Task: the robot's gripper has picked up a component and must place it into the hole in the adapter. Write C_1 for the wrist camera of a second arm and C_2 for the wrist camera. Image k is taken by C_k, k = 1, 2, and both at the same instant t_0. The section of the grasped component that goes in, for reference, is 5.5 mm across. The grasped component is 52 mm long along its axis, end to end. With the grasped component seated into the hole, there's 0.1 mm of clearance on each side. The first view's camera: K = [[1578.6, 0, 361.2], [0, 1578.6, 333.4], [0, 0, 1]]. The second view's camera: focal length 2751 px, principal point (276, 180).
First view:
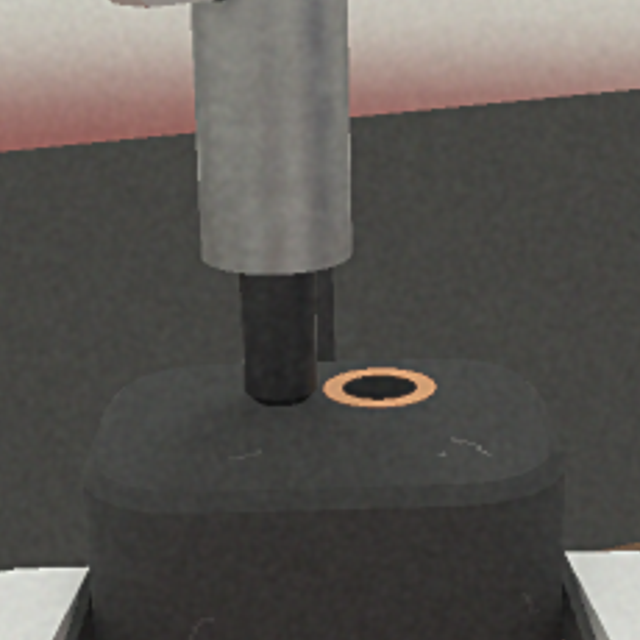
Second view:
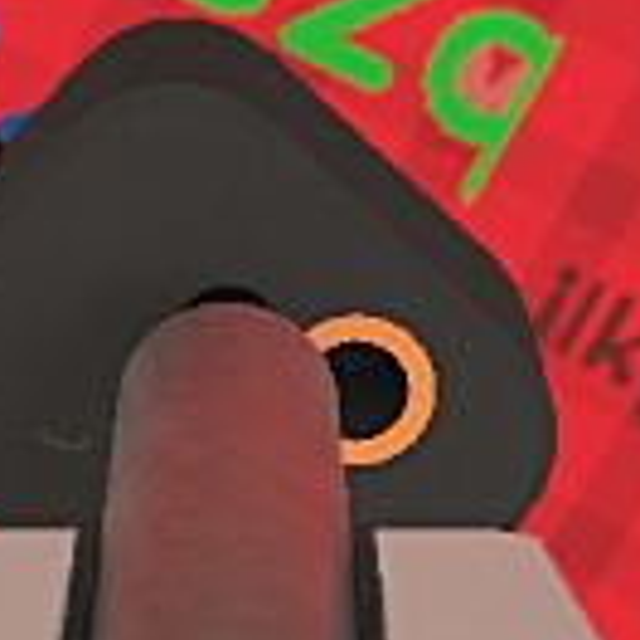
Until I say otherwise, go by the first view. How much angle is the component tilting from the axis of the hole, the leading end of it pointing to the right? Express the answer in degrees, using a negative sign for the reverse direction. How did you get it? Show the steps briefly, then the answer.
Leading end at (281, 397)
20 mm back along its center line: (272, 130)
If it were straight, that would be at (271, 130)
The difference has a component of 1.9 px to the right
At about 14.26 px/mm, that's 1.9 / 14.26 = 0.1 mm
Its rear end leans asin(0.1 / 20) = 0° that way
Final answer: 0

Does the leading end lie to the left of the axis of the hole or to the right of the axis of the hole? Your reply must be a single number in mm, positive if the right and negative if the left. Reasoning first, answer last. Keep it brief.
Leading end at (281, 397), hole at (379, 387)
Gap along the axis ≈ 0.2 mm
Pushed straight in, it lands at (281, 399)
Its miss has a component of 98.4 px to the left
Scale that way ≈ 13.38 px/mm
Offset = 98.4 / 13.38 = 7.4 mm
Final answer: -7.4

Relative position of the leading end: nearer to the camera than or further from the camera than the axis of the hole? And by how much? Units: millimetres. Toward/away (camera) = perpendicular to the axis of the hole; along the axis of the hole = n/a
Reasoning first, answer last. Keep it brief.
The first view: leading end at (281, 397), hole at (379, 387)
The second view: leading end at (228, 329), hole at (356, 390)
Let g be the gap along the axis, d the offset away from the first view's camera, and s the offset to the right in the first view
s ≈ -7.4 mm
In the first view it looks -0.6 mm out along the axis: 0.94 g + 0.34 d + 0.01 s = -0.6
In the second view it looks -6.4 mm across the axis (right is positive): 0.75 d + 0.66 s = -6.4
Solving: g = 0.2 mm, d = -2.0 mm
Final answer: nearer, 2.0 mm

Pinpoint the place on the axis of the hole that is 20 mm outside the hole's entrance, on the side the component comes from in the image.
(374, 124)

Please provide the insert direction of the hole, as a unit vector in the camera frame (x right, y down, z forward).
[0.02, 0.95, 0.31]

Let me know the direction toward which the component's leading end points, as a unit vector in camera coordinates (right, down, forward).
[0.01, 0.95, 0.31]

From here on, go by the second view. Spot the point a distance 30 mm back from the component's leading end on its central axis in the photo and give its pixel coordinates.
(225, 575)

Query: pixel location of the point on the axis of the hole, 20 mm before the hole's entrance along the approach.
(371, 548)

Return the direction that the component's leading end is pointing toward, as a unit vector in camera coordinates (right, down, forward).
[-0.01, -0.29, 0.96]

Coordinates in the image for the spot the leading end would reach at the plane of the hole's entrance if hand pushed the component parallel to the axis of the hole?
(228, 328)
